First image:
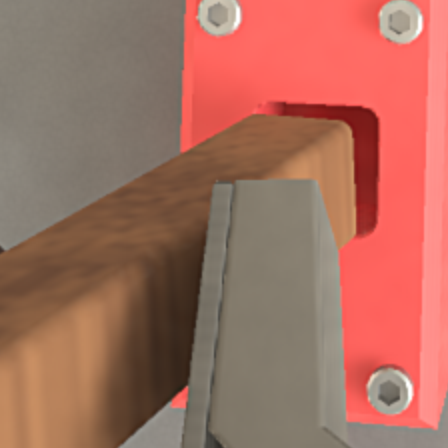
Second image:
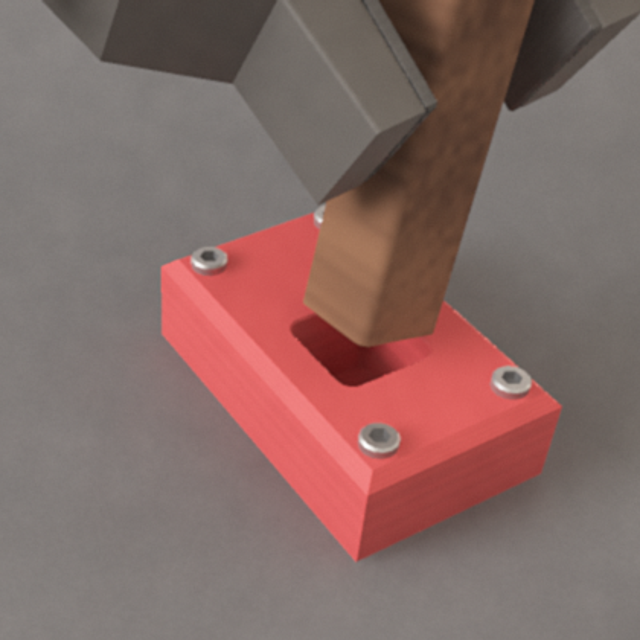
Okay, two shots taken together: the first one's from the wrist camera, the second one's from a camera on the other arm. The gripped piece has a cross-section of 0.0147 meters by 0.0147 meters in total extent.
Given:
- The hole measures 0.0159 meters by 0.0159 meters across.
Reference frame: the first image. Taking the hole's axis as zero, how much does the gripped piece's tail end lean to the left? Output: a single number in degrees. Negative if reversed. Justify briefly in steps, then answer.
Tip at (299, 176)
30 mm back along its center line: (151, 281)
If it were straight, that would be at (223, 252)
The difference has a component of 75.5 px to the left
At about 10.08 px/mm, that's 75.5 / 10.08 = 7.5 mm
Its tail end leans asin(7.5 / 30) = 14° that way, so its tip points to the right
Answer: 14

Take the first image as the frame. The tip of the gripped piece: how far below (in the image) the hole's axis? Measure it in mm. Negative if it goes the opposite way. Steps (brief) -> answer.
Tip at (299, 176), hole at (314, 168)
Gap along the axis ≈ 3.8 mm
Pushed straight in, it lands at (307, 169)
Its miss has a component of 0.6 px toward the bottom of the picture
Scale that way ≈ 8.1 px/mm
Offset = 0.6 / 8.1 = 0.1 mm
Answer: 0.1

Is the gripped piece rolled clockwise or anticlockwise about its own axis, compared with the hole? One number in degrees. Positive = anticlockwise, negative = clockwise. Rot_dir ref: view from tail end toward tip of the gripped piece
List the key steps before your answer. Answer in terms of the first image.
Across its tip, its midline runs from (296, 117) to (302, 235)
Matched to the hole, that would run from (298, 117) to (300, 235)
So it's rolled about 2° anticlockwise
Answer: 2

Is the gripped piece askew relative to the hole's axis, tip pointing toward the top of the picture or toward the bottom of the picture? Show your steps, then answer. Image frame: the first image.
Tip at (299, 176)
30 mm back along its center line: (151, 281)
If it were straight, that would be at (223, 252)
The difference has a component of 35.8 px toward the bottom of the picture
At about 10.57 px/mm, that's 35.8 / 10.57 = 3.4 mm
Its tail end leans asin(3.4 / 30) = 7° that way, so its tip points toward the top of the picture
Answer: Up

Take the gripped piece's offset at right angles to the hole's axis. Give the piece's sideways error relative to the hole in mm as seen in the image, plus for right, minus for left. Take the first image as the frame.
-0.9 mm

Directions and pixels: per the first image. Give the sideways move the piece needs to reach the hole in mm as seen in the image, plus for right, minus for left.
+0.9 mm
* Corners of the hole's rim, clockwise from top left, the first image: (254, 101), (379, 107), (375, 237), (249, 229)
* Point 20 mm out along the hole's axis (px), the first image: (271, 212)
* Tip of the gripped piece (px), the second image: (368, 316)
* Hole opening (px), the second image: (360, 338)
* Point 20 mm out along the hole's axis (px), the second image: (376, 227)
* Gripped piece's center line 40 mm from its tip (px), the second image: (442, 38)
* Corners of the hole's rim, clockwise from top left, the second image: (285, 325), (372, 291), (437, 352), (347, 389)
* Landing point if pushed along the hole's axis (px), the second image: (365, 336)

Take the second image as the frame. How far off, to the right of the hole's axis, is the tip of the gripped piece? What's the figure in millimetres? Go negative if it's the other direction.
0.6

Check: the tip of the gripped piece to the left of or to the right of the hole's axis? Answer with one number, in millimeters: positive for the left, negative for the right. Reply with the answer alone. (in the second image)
-0.6
